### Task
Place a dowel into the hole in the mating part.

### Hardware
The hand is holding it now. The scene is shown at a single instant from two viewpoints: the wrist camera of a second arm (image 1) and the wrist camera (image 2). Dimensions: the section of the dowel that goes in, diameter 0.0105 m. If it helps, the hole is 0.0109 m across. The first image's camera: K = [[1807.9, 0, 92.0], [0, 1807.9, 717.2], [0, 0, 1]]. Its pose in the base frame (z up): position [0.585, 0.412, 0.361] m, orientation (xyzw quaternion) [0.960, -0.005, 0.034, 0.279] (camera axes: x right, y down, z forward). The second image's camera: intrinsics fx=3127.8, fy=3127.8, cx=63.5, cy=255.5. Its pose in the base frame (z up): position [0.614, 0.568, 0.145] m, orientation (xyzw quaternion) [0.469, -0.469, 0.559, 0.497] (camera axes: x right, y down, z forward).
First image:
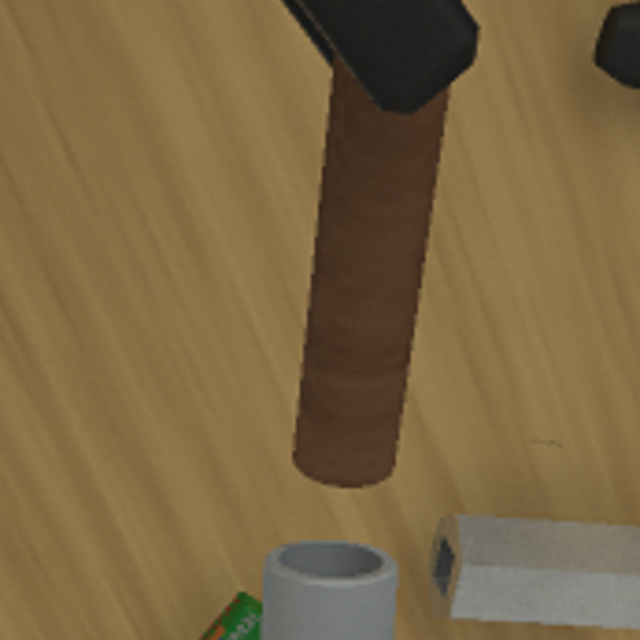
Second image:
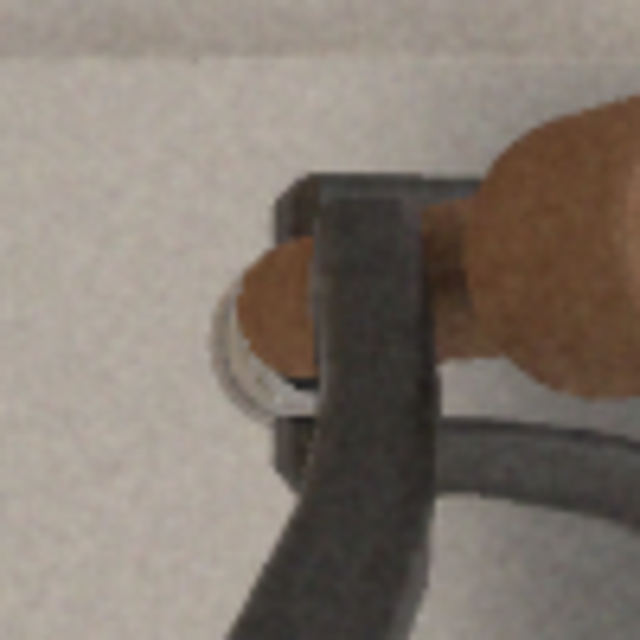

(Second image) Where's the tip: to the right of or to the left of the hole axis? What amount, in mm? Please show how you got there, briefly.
Tip at (303, 309), hole at (325, 327)
Gap along the axis ≈ 10.0 mm
Pushed straight in, it lands at (297, 314)
Its miss has a component of 28.8 px to the left
Scale that way ≈ 12.66 px/mm
Offset = 28.8 / 12.66 = 2.3 mm
Answer: left, 2.3 mm
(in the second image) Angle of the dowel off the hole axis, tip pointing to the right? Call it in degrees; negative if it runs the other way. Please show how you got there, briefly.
Tip at (303, 309)
50 mm back along its center line: (564, 262)
If it were straight, that would be at (344, 275)
The difference has a component of 222.9 px to the right
At about 16.64 px/mm, that's 222.9 / 16.64 = 13.4 mm
Its back end leans asin(13.4 / 50) = 16° that way, so its tip points to the left
Answer: -16
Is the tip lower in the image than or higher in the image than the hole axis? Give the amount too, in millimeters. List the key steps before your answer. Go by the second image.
Tip at (303, 309), hole at (325, 327)
Gap along the axis ≈ 10.0 mm
Pushed straight in, it lands at (297, 314)
Its miss has a component of 13.2 px toward the top of the picture
Scale that way ≈ 12.63 px/mm
Offset = 13.2 / 12.63 = 1.0 mm
Answer: higher, 1.0 mm
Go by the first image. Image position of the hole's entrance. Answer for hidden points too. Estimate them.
(330, 559)
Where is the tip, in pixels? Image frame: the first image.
(343, 460)
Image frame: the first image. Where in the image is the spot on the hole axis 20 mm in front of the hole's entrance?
(341, 370)
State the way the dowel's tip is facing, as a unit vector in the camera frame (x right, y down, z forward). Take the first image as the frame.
[-0.02, 0.77, 0.64]
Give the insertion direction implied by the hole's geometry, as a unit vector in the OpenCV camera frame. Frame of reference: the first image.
[0.00, 0.91, 0.41]
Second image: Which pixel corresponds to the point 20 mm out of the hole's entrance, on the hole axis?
(341, 318)
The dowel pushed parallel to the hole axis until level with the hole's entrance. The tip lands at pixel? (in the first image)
(338, 552)
